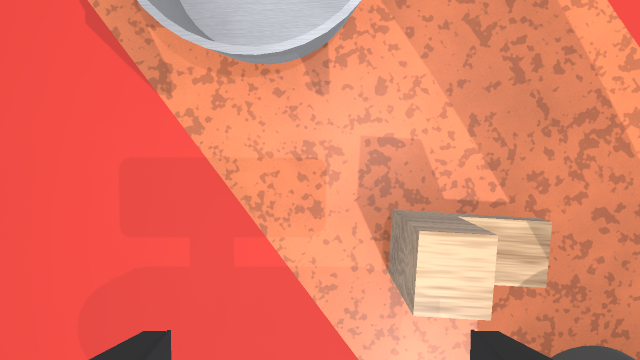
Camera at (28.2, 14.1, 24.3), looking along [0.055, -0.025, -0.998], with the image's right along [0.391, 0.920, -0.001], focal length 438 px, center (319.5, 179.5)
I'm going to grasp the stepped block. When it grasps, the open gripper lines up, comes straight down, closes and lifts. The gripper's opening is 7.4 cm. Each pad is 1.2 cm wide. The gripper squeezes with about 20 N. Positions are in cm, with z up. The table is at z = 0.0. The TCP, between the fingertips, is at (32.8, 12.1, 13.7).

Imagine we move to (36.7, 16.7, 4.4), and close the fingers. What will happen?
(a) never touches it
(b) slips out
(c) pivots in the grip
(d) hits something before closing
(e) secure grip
e

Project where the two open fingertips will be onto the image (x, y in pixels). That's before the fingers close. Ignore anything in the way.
(363, 299) and (524, 299)

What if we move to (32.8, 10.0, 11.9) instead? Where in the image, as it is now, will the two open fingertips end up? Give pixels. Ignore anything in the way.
(125, 352) and (380, 352)

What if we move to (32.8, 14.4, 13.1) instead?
(256, 310) and (542, 310)

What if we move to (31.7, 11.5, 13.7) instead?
(128, 323) and (428, 323)

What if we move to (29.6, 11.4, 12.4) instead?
(113, 237) and (384, 236)
